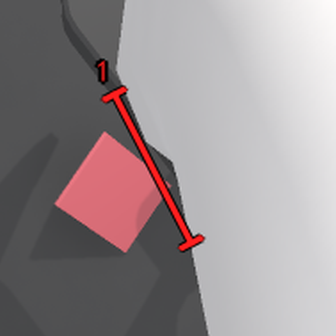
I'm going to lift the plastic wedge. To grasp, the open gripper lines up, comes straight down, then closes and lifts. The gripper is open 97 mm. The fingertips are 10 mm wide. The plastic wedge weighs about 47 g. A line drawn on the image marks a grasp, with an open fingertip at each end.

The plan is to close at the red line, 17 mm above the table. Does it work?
No.
